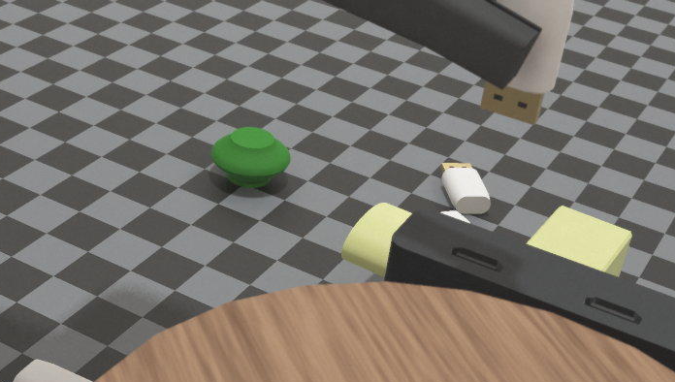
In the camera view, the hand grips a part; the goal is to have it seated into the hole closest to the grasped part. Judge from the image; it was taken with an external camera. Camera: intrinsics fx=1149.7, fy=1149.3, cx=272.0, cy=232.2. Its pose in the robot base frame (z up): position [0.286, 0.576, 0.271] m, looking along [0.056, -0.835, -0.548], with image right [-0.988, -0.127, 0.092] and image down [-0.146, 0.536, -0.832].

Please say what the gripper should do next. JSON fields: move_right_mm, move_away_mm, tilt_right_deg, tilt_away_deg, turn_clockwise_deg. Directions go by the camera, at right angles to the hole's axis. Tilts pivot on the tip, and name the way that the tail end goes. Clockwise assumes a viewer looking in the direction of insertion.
{"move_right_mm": 0.2, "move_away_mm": 0.0, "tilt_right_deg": 0, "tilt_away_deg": 0, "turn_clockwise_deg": 0}
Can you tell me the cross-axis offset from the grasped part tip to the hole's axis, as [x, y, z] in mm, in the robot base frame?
[-0.2, 0.0, 0.0]
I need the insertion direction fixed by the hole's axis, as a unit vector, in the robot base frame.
[0.00, 0.00, -1.00]
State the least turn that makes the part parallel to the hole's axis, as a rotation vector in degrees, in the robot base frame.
[0, 0, 0]
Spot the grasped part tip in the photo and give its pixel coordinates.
(509, 113)
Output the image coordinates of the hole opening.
(477, 258)
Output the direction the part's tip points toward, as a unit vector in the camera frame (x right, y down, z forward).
[-0.09, 0.83, 0.55]
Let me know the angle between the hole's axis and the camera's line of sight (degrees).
57 deg
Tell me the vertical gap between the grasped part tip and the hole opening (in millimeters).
43.0 mm
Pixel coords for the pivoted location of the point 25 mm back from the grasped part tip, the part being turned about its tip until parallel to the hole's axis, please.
(531, 17)
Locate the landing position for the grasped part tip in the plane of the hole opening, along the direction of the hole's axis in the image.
(476, 258)
